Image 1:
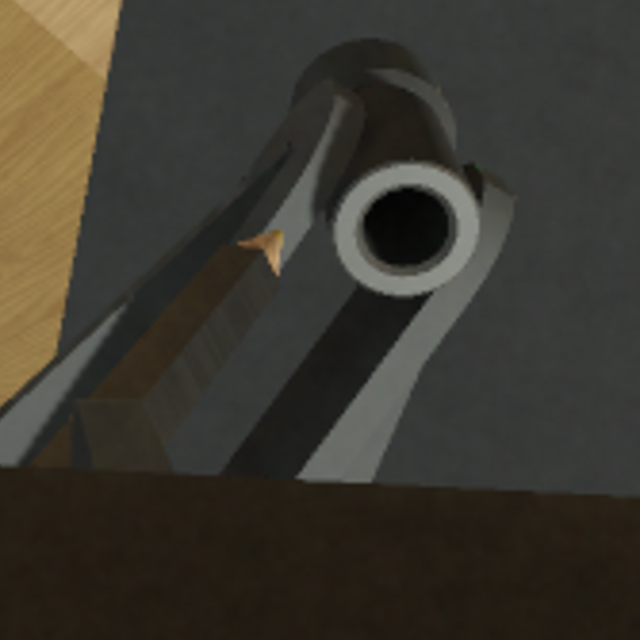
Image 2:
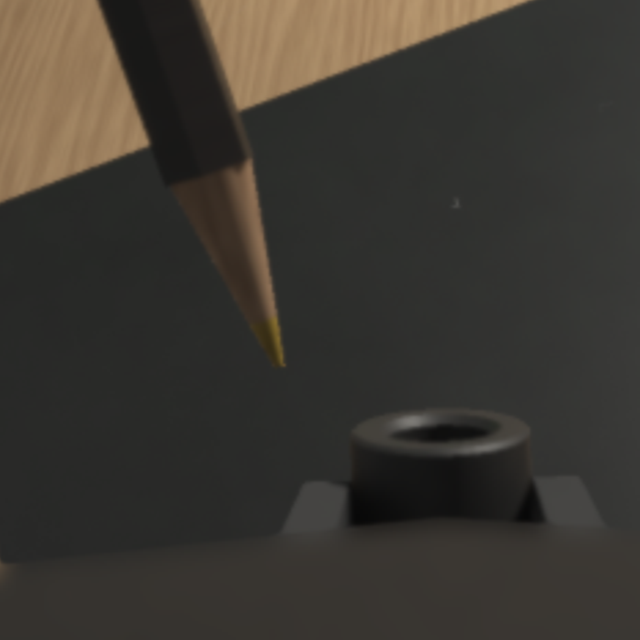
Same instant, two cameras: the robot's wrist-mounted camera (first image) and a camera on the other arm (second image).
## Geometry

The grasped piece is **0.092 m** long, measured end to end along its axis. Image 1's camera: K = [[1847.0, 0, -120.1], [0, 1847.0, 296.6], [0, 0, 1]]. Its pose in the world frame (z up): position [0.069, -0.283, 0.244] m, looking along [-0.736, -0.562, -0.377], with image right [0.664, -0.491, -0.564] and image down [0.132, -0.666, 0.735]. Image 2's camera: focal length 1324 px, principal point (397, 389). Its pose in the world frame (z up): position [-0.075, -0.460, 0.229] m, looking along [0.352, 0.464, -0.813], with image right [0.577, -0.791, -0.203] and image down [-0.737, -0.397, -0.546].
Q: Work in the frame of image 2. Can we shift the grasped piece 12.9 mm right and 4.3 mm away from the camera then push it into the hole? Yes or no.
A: No. Tilt the grasped piece's back end 16.0° right and 3.2° away from the camera, pivoting on its leading end. Then make that move, and guide it straight in.
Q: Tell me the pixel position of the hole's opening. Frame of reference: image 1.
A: (406, 230)
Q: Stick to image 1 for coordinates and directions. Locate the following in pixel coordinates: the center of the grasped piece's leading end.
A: (278, 233)
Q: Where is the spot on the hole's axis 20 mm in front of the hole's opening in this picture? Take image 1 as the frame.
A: (433, 307)
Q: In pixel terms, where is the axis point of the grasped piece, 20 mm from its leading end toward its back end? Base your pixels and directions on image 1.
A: (231, 292)
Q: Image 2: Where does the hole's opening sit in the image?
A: (440, 427)
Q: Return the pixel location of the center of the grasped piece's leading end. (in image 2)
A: (279, 365)
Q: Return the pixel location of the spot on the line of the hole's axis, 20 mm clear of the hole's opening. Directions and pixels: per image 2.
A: (434, 187)
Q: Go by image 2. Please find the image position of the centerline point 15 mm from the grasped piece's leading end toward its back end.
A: (215, 185)
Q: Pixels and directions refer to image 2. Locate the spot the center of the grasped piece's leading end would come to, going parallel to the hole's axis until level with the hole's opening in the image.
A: (283, 446)
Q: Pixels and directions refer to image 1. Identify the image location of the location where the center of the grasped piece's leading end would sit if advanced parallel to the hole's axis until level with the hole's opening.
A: (274, 210)
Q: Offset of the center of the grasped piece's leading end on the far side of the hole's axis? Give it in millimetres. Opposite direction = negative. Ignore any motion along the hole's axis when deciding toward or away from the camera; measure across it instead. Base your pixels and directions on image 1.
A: -5.8
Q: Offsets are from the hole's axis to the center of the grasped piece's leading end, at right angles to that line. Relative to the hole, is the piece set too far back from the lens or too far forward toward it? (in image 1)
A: Too far forward toward the lens, 5.8 mm.
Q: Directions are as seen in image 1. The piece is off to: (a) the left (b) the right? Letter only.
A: a
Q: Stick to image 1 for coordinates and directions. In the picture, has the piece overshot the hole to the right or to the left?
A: It has overshot to the left.
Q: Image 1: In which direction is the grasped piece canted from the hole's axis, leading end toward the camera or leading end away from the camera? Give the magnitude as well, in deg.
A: Away, 9.0°
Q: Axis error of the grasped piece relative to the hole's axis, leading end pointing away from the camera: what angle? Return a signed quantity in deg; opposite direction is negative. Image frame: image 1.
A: 9.0
